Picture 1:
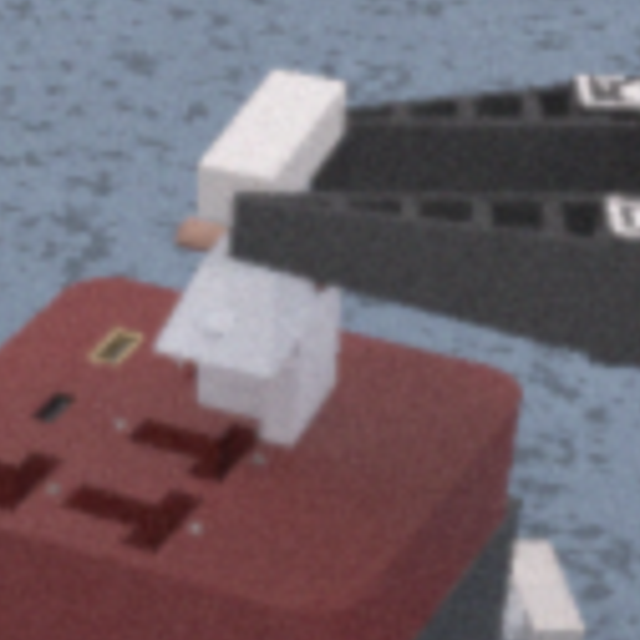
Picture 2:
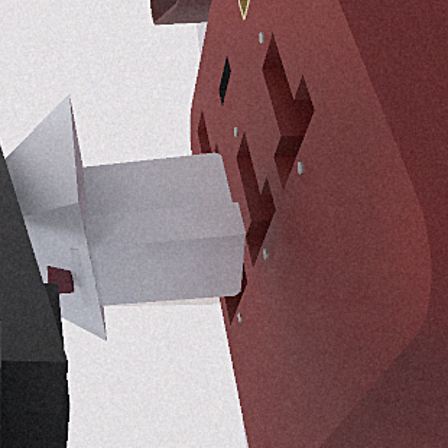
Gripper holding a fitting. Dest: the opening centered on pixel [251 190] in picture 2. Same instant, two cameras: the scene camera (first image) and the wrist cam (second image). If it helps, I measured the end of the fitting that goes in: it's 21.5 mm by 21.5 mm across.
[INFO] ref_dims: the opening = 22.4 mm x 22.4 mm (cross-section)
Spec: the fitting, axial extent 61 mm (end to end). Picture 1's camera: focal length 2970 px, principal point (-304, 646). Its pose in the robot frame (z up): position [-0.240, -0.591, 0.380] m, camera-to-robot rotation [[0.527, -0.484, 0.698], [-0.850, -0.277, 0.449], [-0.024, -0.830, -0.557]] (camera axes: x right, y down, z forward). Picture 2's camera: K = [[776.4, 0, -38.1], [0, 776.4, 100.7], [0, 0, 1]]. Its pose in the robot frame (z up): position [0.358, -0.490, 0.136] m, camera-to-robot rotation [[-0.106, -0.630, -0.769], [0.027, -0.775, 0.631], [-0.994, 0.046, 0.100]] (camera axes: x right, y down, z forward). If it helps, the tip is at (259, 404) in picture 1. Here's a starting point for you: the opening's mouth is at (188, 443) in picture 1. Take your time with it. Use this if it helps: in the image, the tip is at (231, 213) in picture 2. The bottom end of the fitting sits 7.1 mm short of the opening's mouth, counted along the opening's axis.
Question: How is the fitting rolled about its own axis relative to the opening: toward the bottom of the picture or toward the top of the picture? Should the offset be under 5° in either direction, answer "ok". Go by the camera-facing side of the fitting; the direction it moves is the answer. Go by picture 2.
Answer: ok

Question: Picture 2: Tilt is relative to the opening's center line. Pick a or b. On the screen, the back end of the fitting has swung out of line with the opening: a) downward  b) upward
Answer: a

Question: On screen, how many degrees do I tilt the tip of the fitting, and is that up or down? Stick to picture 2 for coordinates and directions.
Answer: 3.8°, down
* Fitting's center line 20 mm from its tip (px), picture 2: (120, 224)
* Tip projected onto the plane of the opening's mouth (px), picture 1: (256, 436)

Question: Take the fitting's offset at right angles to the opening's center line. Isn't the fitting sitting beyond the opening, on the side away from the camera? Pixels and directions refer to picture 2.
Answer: No

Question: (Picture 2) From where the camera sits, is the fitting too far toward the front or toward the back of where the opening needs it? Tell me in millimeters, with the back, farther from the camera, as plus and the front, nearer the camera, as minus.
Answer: -12.7 mm

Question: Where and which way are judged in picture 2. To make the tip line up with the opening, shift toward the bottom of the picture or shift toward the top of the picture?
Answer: Up

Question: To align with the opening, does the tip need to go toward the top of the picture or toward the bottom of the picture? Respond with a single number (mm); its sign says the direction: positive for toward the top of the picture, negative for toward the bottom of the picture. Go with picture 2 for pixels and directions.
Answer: 4.2
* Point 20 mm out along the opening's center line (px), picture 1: (196, 350)
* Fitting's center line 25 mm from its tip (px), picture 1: (265, 294)
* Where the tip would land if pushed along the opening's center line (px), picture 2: (271, 212)
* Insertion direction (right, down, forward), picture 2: [0.99, -0.05, -0.10]

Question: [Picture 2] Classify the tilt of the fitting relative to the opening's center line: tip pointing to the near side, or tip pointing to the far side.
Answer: Near side

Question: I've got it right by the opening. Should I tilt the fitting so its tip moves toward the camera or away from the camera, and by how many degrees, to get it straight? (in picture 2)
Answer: Tip away from the camera, 5.6°
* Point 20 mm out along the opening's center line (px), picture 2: (148, 194)
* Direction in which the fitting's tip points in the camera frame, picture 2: [0.97, -0.12, -0.19]
